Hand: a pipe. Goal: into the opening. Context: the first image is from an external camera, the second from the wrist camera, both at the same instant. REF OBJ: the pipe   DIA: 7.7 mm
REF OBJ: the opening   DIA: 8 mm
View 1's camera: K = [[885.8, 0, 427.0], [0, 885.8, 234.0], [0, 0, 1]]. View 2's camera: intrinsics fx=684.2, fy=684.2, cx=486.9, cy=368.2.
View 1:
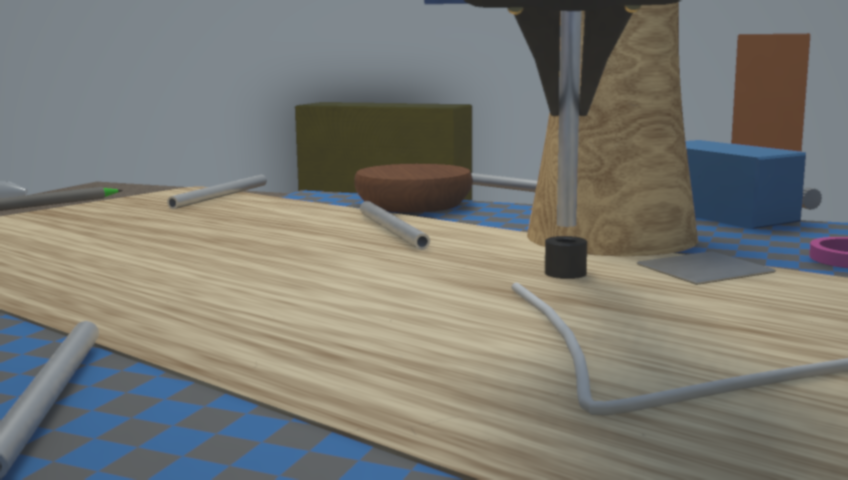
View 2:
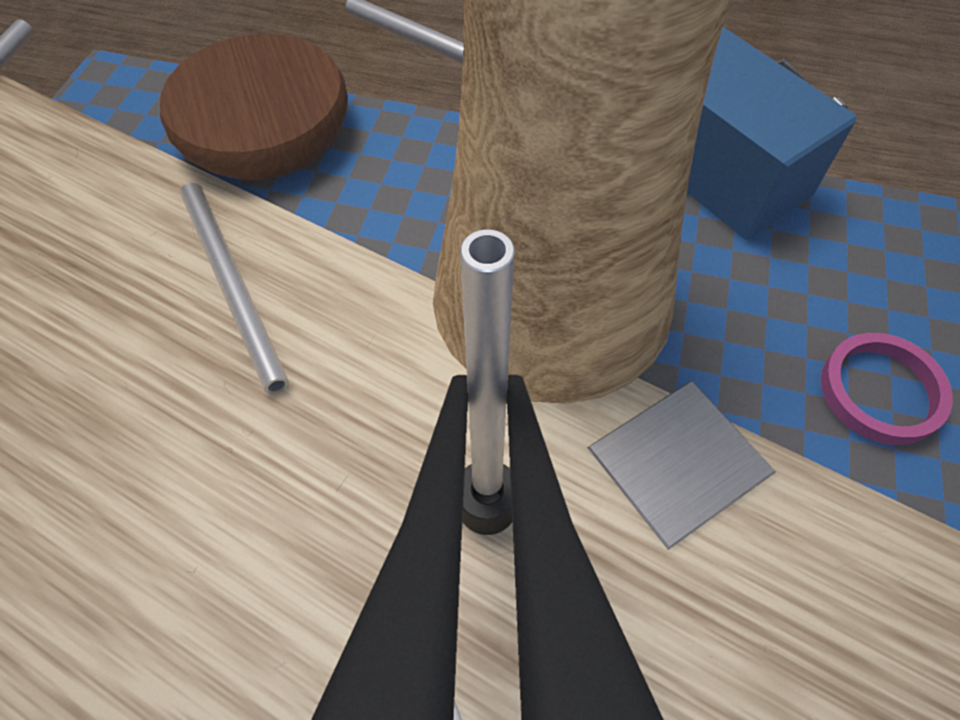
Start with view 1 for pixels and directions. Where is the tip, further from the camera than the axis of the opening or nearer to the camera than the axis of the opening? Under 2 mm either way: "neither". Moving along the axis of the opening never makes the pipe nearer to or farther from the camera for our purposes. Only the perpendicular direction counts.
neither

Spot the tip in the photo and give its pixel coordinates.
[566, 224]

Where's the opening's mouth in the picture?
[566, 240]

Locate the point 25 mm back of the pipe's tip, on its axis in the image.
[567, 162]

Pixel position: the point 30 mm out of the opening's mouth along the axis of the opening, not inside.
[567, 165]

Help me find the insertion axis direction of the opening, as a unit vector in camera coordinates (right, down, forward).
[0.01, 0.98, 0.21]

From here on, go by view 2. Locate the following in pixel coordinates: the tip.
[487, 480]

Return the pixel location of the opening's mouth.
[487, 488]

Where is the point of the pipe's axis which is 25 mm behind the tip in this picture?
[487, 441]

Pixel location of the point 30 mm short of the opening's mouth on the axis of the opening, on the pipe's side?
[487, 442]

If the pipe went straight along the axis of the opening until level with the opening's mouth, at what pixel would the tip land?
[487, 489]

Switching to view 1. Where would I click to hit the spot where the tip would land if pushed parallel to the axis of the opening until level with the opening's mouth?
[566, 240]
